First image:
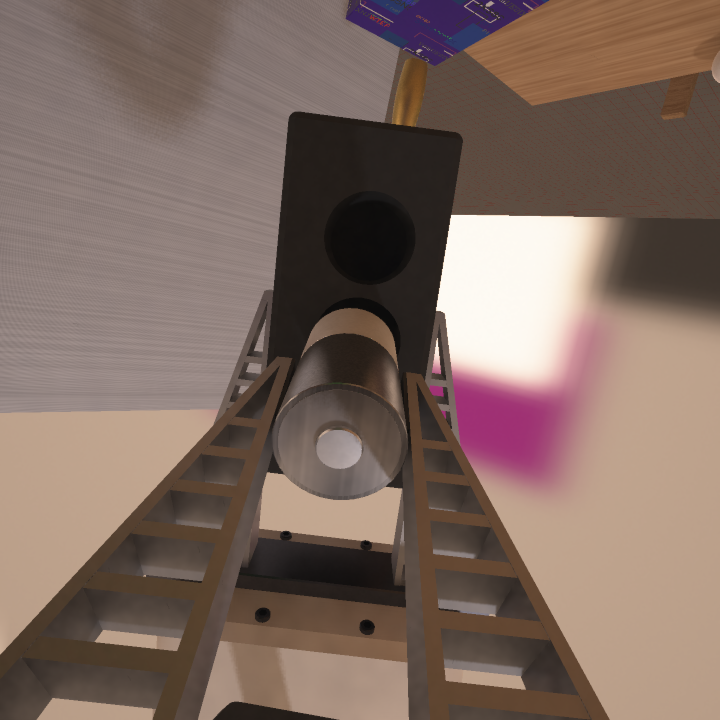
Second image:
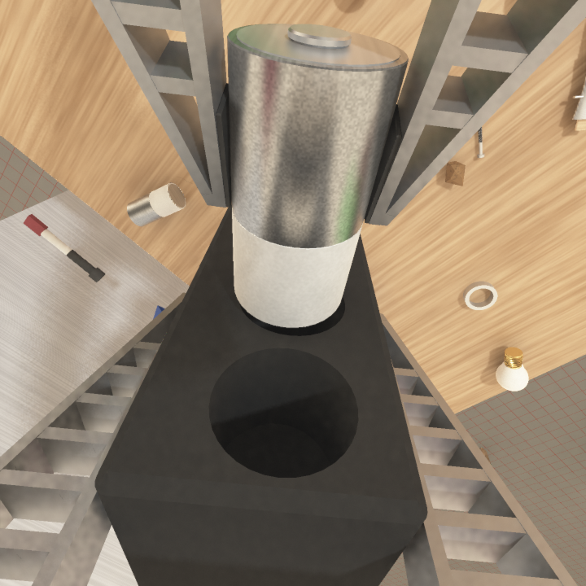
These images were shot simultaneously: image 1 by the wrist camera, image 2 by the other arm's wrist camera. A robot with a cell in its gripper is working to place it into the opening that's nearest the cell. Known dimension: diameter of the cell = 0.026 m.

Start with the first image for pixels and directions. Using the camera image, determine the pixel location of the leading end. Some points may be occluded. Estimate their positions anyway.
(351, 350)
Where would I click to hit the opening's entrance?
(356, 341)
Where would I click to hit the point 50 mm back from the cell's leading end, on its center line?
(339, 445)
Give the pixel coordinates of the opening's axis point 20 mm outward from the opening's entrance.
(355, 355)
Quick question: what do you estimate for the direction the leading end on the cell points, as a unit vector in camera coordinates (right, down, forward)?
[0.03, -0.35, 0.94]
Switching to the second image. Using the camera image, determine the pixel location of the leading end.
(288, 285)
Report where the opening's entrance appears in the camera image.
(292, 298)
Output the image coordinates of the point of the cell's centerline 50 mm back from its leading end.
(319, 41)
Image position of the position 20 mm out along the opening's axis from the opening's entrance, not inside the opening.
(301, 227)
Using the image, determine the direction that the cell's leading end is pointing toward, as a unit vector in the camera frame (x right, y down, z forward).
[-0.09, 0.71, 0.69]
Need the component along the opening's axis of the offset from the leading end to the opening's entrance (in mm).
5.2 mm
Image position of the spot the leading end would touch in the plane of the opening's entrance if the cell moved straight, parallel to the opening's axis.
(286, 302)
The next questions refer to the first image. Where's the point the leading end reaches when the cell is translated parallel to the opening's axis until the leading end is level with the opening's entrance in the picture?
(351, 346)
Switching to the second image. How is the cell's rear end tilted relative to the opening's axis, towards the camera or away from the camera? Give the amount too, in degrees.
Towards, 9.6°
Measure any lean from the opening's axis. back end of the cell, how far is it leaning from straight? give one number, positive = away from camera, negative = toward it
-9.6°
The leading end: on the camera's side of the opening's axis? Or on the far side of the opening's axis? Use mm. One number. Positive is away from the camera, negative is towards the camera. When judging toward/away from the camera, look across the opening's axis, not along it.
-1.9
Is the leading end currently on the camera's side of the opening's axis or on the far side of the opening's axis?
Camera's side
